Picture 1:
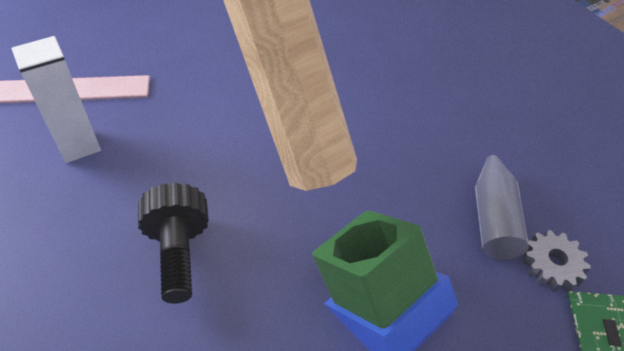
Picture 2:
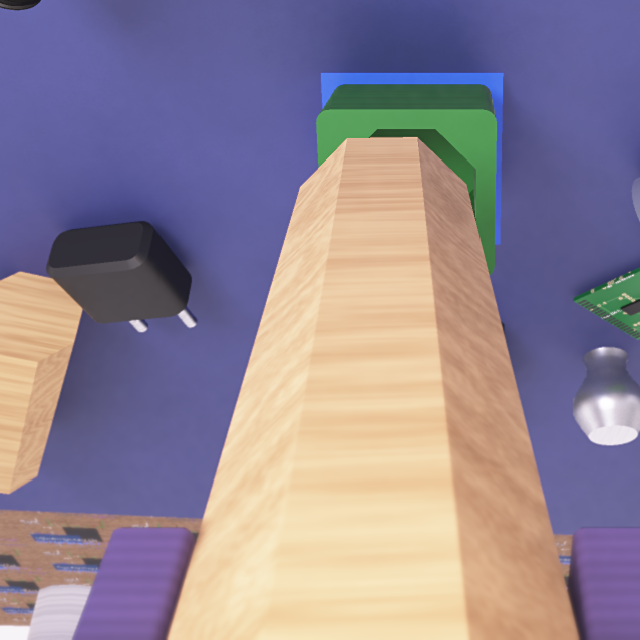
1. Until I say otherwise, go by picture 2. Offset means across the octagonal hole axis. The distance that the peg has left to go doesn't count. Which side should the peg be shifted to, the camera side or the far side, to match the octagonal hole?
The far side, 7.6 mm.
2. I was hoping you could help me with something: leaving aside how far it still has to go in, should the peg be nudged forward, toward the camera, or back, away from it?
back
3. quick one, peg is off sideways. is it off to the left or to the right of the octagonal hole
to the left
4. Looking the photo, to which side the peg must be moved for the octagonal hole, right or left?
Right
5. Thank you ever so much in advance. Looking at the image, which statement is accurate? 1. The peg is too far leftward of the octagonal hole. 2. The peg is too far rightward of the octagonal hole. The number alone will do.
1
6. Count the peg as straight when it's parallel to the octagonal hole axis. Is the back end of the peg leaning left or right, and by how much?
Right, 3.7°
